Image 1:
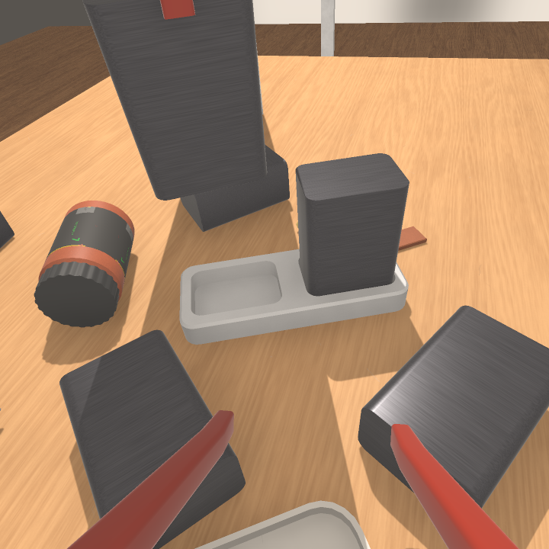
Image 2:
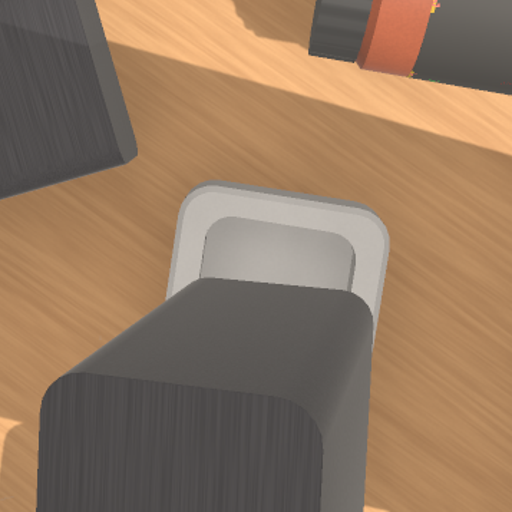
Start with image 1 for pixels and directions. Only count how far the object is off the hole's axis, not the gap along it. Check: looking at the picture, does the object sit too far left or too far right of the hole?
Too far left

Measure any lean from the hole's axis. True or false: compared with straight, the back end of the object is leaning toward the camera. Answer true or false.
true

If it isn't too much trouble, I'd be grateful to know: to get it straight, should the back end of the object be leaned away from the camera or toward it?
Away

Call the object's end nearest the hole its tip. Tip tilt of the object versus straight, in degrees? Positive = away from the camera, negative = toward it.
+9.4°

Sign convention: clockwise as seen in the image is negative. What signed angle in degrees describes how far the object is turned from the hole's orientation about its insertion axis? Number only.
6.0

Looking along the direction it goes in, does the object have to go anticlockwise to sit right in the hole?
No

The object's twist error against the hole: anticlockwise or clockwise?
The twist error is anticlockwise.
